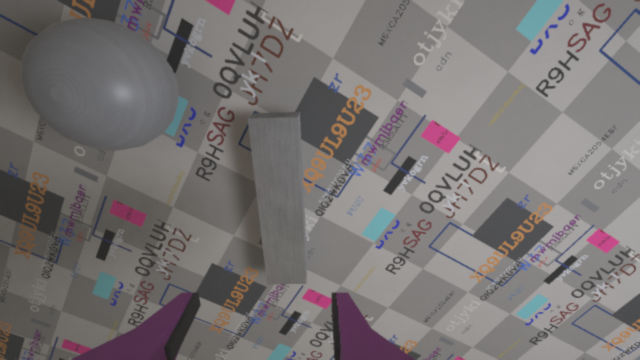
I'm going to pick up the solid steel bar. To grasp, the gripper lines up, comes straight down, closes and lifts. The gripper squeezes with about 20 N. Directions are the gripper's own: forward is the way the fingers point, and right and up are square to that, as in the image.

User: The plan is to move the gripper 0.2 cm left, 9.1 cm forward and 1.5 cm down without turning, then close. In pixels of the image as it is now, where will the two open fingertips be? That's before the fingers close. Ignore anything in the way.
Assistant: (244, 224) and (322, 224)

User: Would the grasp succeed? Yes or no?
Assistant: Yes
